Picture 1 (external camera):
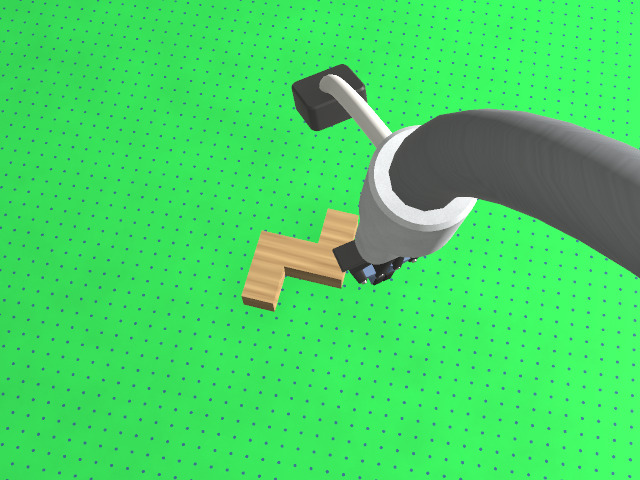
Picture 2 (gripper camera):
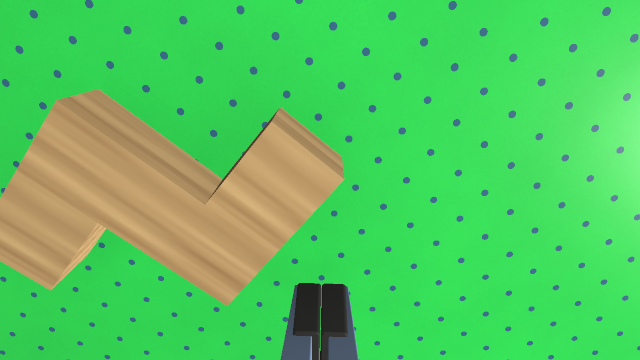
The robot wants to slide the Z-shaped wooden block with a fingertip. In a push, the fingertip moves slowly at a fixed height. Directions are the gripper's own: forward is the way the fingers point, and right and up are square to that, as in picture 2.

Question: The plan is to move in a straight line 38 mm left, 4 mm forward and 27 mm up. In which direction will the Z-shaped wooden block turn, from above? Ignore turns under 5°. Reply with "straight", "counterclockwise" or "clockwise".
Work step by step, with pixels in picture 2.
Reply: The push goes from (321, 301) to (213, 235).
In picture 2, it goes mostly left.
The center of mass is at (164, 199). Projected to the push's height, it's at (161, 202).
The push's line passes through the center of mass.
Pushing left, through the center of mass, slides it with almost no turn.
Answer: straight
